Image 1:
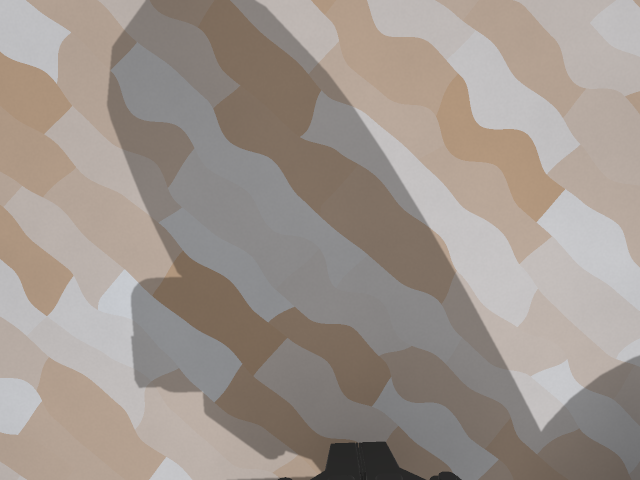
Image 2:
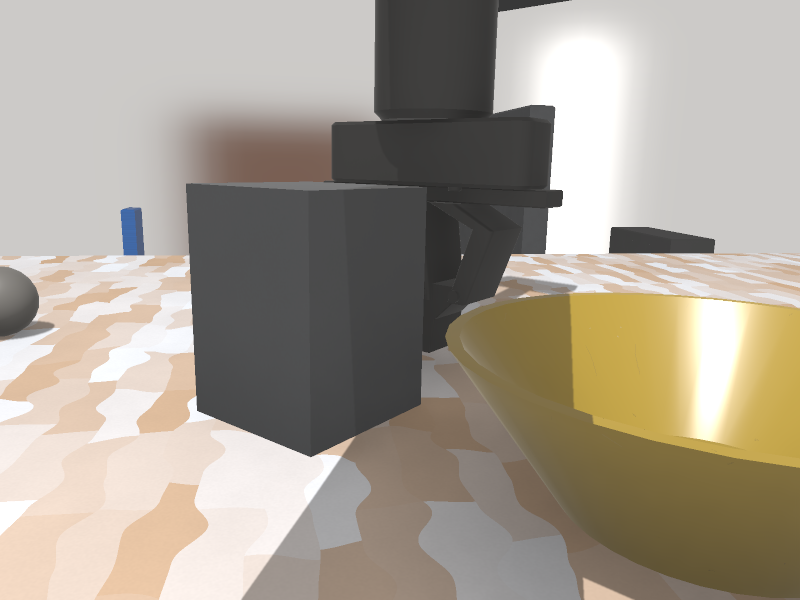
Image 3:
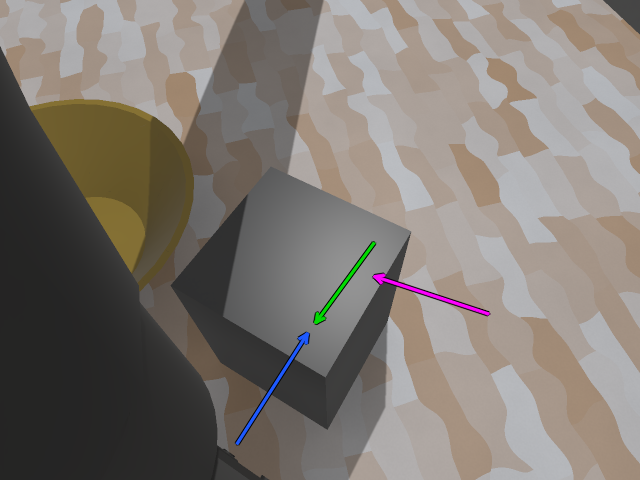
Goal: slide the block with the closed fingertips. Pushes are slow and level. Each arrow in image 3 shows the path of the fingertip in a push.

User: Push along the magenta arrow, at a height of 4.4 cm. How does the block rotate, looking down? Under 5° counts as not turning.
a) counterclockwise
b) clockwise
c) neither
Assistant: a
